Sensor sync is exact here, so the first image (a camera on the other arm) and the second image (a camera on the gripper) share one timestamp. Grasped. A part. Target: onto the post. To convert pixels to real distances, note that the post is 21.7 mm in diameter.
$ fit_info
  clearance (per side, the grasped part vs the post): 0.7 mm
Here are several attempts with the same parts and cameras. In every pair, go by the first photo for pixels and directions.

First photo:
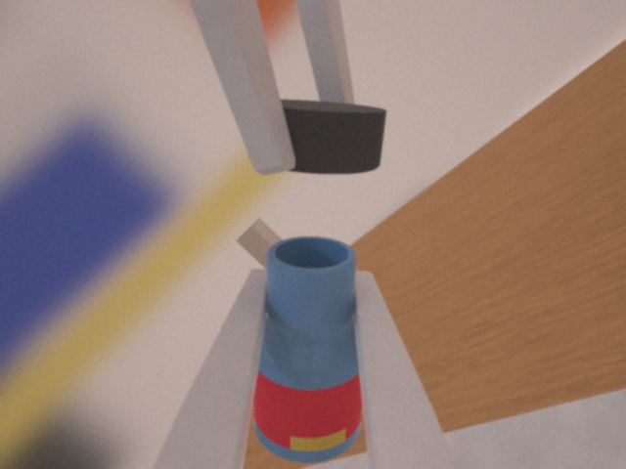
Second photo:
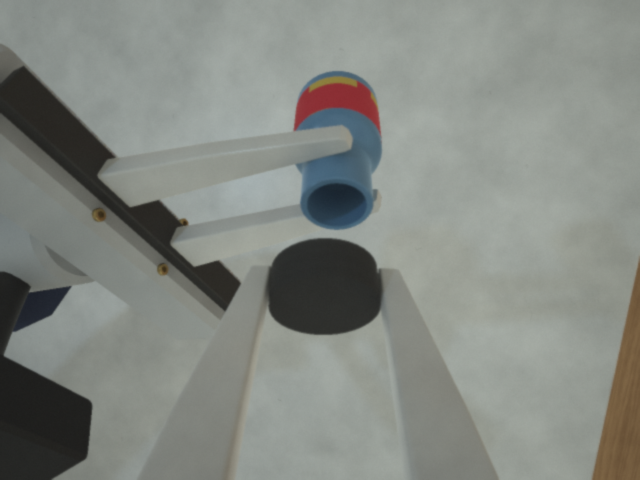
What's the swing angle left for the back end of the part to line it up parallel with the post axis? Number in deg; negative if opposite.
2.3
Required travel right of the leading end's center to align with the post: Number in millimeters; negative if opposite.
-0.1
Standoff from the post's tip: 23.0 mm

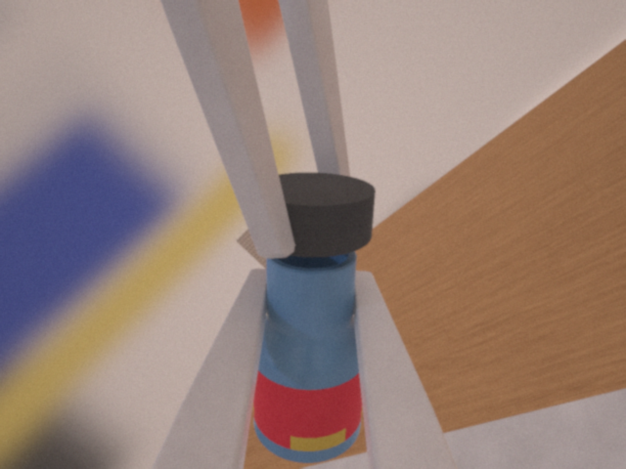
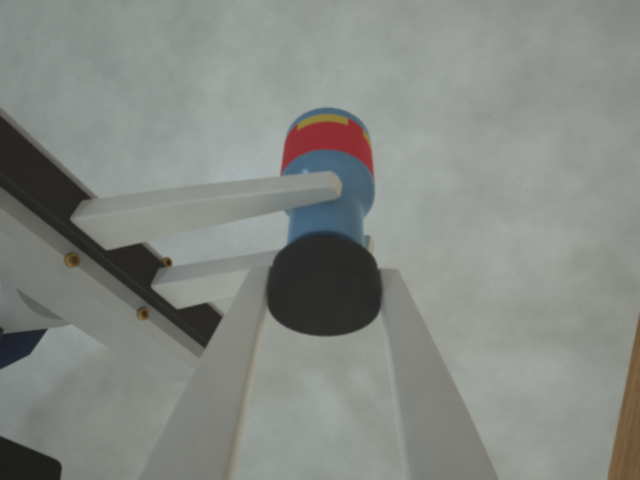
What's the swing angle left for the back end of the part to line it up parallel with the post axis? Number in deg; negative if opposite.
0.0
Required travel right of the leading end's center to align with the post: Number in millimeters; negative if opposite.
0.0
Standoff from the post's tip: 4.9 mm

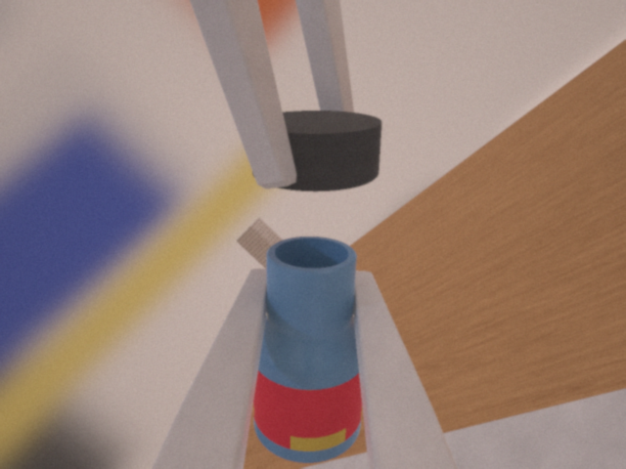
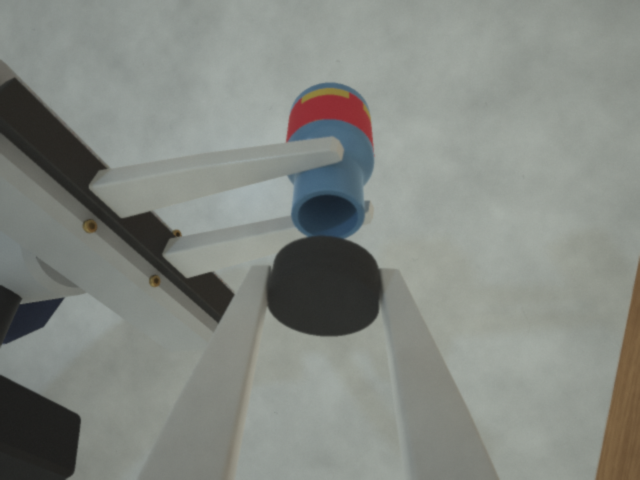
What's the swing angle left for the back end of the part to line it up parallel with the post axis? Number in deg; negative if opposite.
-1.5
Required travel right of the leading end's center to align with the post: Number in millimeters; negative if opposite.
-0.4
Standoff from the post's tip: 19.7 mm

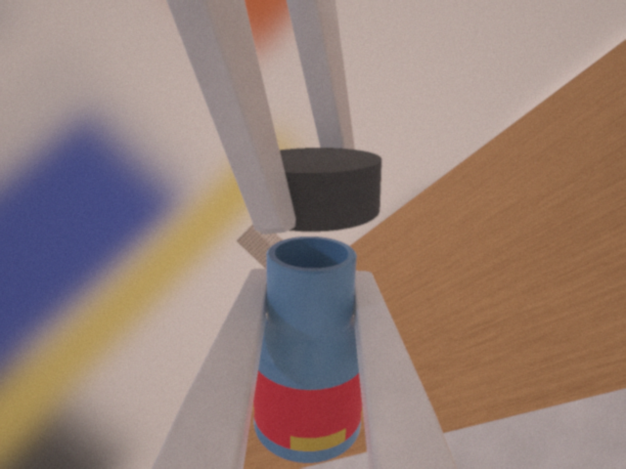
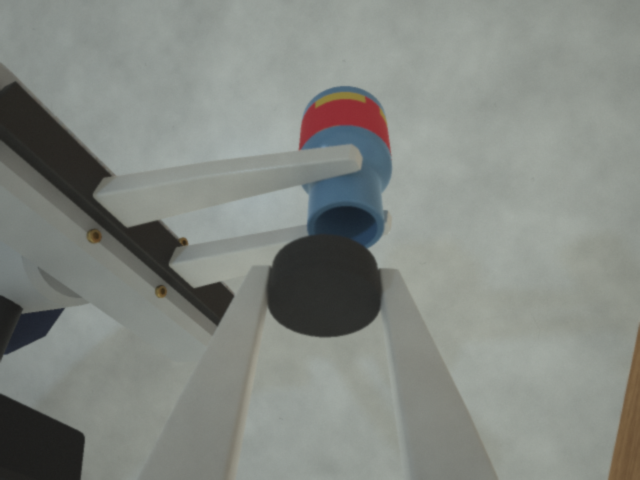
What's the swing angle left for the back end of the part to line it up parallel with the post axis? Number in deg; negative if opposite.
-2.4
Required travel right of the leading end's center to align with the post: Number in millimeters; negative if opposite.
-0.4
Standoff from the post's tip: 12.6 mm
